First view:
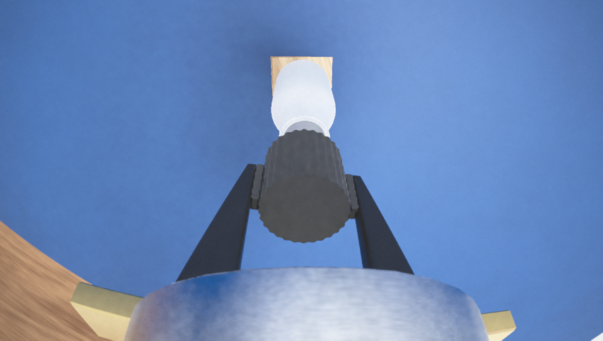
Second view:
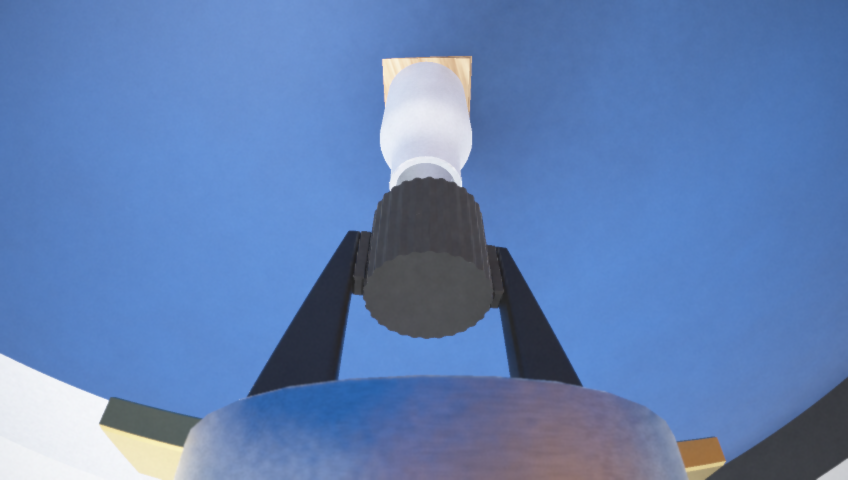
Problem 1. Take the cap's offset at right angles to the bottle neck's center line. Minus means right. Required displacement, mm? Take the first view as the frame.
-0.7 mm
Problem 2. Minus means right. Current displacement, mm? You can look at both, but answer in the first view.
0.7 mm
